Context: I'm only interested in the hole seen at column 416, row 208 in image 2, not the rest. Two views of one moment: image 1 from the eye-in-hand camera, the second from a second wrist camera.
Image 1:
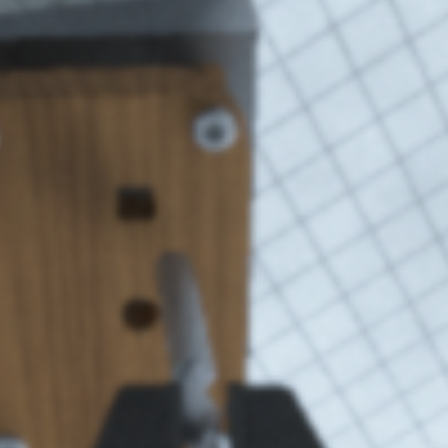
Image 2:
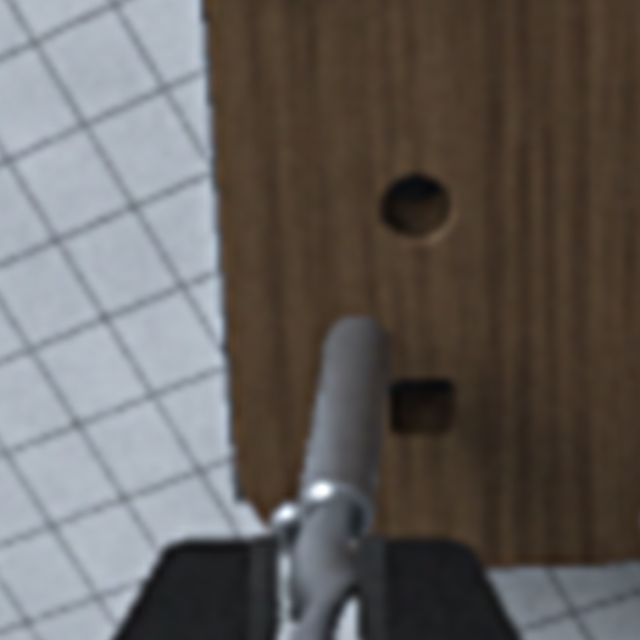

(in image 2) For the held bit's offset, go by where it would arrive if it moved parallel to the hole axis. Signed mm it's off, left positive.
5.1 mm
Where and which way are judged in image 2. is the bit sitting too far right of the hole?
no
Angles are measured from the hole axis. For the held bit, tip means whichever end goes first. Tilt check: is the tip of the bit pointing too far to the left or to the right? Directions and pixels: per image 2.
right
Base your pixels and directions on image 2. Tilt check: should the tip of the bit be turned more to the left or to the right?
left
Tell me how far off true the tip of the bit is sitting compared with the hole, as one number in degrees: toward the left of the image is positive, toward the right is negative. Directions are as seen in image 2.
-4°
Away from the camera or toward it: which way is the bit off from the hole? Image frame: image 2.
away
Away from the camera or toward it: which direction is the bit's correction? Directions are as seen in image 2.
Toward the camera.
